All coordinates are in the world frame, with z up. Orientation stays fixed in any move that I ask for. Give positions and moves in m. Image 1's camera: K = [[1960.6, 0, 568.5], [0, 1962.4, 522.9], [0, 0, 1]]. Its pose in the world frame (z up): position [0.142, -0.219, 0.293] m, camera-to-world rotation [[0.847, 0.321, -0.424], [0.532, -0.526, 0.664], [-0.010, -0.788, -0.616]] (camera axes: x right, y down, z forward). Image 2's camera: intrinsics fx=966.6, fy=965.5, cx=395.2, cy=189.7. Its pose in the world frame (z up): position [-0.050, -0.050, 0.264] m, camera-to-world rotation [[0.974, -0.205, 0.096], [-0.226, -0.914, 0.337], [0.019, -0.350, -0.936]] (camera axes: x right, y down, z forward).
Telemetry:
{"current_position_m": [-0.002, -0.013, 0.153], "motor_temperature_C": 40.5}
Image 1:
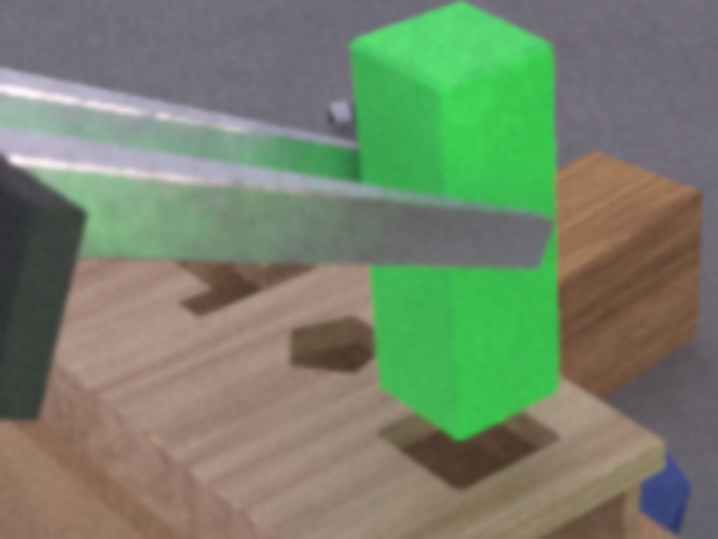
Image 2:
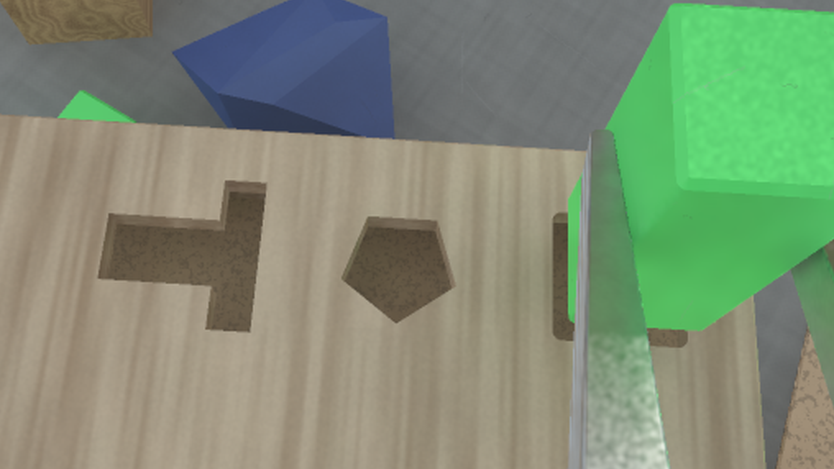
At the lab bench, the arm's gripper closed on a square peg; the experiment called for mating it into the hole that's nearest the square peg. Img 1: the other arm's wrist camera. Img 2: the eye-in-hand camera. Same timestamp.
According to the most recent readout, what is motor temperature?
40.5 C
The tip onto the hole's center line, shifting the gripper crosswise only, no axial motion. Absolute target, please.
[-0.002, -0.013, 0.153]
